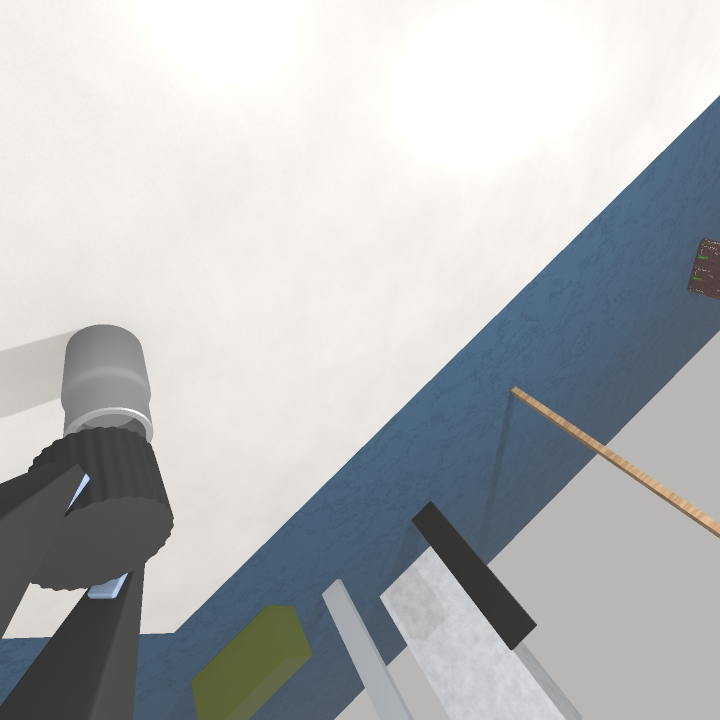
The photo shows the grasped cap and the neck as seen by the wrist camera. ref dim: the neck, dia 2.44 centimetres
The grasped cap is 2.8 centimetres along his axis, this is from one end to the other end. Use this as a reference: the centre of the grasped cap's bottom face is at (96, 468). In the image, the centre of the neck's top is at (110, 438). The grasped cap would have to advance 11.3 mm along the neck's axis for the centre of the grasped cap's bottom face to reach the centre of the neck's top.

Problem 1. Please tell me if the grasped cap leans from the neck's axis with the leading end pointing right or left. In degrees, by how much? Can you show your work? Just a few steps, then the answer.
Leading end at (96, 468)
20 mm back along its center line: (102, 518)
If it were straight, that would be at (96, 521)
The difference has a component of 6.2 px right
At about 4.81 px/mm, that's 6.2 / 4.81 = 1.3 mm
Its tail end leans asin(1.3 / 20) = 4° that way, so its leading end points left
Answer: Left, 4°

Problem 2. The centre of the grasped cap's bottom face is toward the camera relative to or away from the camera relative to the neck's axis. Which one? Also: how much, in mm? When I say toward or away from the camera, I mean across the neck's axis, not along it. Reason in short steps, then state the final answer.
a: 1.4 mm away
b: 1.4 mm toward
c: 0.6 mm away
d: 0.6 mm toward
Leading end at (96, 468), neck at (110, 438)
Gap along the axis ≈ 11.3 mm
Pushed straight on, it lands at (96, 443)
Its miss has a component of 3.4 px away from the camera
Scale that way ≈ 2.38 px/mm
Offset = 3.4 / 2.38 = 1.4 mm
Answer: a
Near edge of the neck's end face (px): (110, 409)
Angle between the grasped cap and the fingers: 35°
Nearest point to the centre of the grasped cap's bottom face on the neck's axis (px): (112, 462)
